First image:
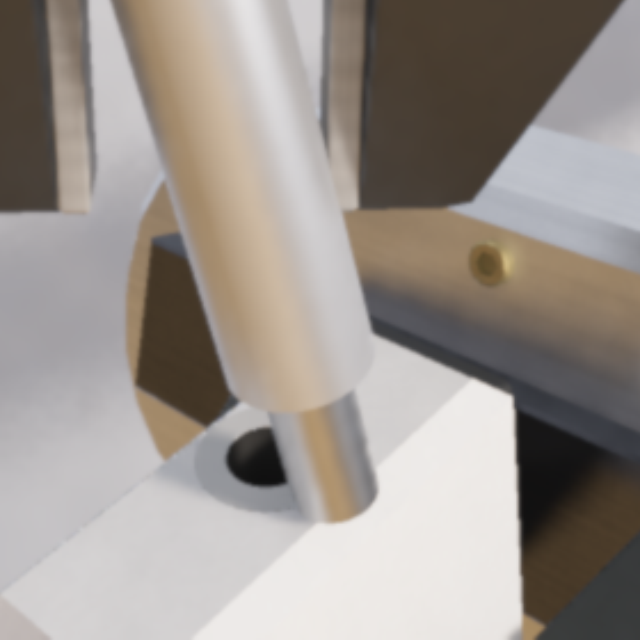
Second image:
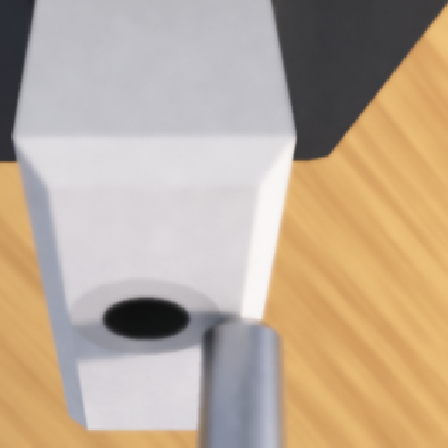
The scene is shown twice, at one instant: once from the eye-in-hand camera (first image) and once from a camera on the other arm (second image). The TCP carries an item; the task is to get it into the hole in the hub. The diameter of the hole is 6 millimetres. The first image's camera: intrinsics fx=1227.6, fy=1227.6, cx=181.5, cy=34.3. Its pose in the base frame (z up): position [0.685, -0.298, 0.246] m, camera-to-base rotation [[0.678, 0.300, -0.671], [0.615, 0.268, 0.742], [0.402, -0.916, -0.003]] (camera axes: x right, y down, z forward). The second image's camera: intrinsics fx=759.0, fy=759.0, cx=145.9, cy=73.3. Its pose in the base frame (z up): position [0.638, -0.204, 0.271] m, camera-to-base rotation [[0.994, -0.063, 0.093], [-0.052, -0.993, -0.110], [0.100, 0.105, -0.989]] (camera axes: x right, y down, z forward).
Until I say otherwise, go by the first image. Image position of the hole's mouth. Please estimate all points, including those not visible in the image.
(269, 456)
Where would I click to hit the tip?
(339, 500)
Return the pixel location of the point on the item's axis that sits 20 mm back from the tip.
(264, 233)
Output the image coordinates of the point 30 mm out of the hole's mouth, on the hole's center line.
(213, 46)
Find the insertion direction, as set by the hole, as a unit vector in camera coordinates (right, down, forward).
[0.13, 0.92, 0.38]
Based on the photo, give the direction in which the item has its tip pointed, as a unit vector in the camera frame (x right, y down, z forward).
[0.26, 0.90, 0.36]
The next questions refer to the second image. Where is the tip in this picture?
(243, 328)
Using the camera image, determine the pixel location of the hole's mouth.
(146, 319)
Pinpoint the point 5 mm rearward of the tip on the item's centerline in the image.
(242, 405)
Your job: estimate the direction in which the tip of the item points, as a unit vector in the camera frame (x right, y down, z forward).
[0.09, -0.75, 0.65]
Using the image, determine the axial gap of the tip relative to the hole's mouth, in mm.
0.4
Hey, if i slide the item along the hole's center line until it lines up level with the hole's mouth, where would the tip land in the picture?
(242, 322)
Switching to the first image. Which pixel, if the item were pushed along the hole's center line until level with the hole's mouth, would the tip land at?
(339, 505)
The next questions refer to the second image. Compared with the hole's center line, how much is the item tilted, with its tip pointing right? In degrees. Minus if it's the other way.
+5.5
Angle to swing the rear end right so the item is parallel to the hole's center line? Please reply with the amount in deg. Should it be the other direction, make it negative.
+5.5
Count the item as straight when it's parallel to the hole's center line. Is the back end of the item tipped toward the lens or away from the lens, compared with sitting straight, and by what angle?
Away from the lens, 4.7°
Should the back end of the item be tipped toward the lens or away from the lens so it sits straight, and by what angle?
Toward the lens, 4.7°
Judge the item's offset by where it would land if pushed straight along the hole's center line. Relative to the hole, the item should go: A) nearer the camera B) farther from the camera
A
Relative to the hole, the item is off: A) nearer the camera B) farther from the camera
B
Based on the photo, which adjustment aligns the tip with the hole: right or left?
Left
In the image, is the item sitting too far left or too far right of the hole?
Right
